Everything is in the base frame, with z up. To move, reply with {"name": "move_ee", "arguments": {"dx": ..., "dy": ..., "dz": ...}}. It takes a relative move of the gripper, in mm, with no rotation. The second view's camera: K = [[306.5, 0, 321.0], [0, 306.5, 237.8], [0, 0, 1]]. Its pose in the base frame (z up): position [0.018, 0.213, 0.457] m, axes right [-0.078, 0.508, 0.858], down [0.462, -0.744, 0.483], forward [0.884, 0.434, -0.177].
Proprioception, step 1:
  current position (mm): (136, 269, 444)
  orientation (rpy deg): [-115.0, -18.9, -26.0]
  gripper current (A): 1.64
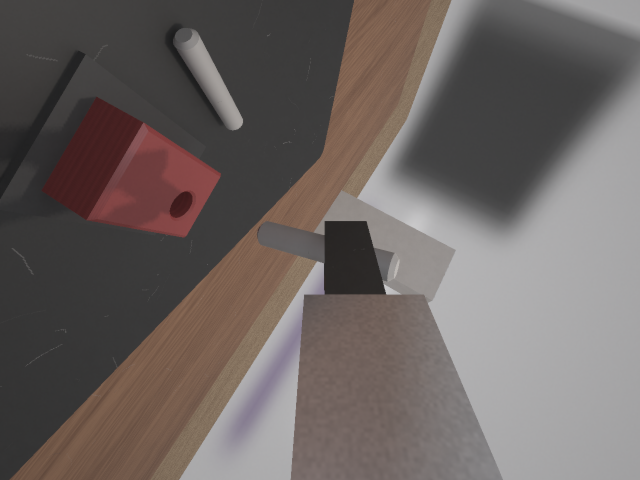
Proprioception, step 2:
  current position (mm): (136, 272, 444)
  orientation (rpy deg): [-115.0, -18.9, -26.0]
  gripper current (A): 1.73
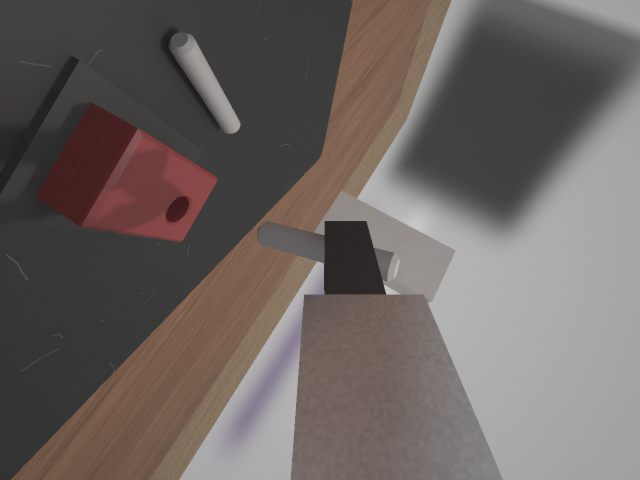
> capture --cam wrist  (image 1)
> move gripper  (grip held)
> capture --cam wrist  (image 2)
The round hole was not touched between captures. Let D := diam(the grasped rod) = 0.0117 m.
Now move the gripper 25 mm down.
{"name": "move_ee", "arguments": {"dx": 0, "dy": 0, "dz": -25}}
